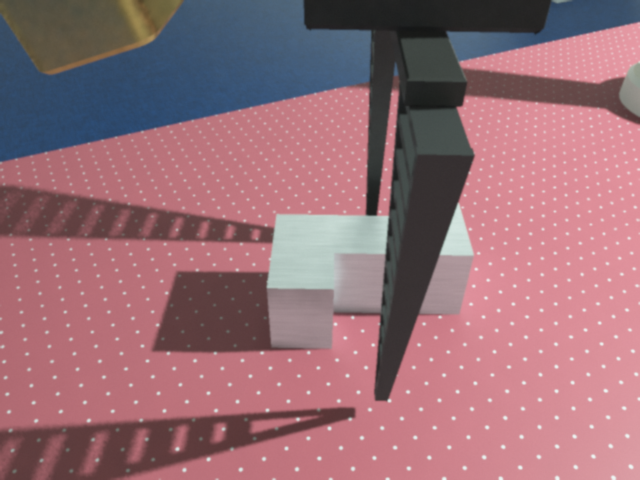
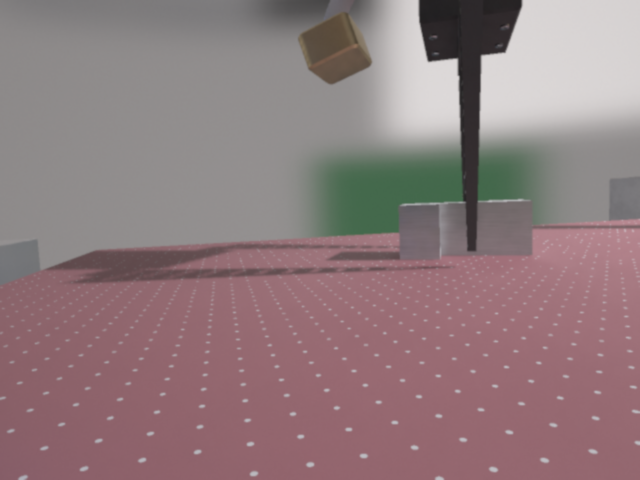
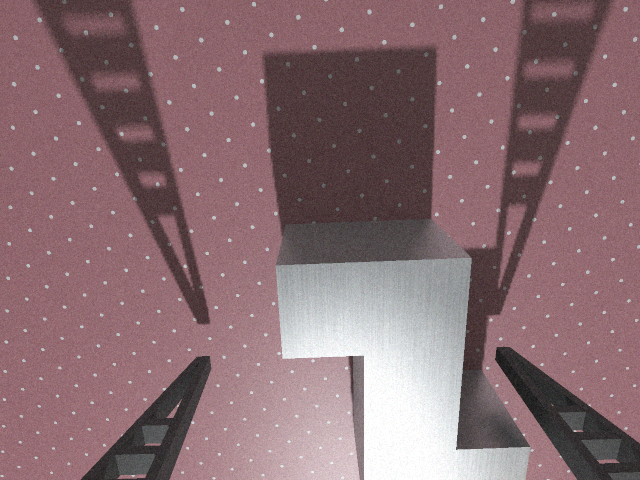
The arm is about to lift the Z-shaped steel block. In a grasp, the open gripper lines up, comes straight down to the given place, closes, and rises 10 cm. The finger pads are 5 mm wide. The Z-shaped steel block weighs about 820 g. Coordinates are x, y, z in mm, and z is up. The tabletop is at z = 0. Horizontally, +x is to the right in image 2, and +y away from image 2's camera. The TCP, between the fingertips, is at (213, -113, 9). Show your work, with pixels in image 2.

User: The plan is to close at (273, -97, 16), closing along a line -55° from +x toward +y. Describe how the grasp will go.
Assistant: Open fingertips: (490, 224) and (625, 227)
Their height above the table: 16 mm
Way in: clear.
The fingers overlap it by 18 mm from their tips.
They only catch its edge, so the first finger pushes it aside.
Answer: A finger catches its edge, and pushes it aside.
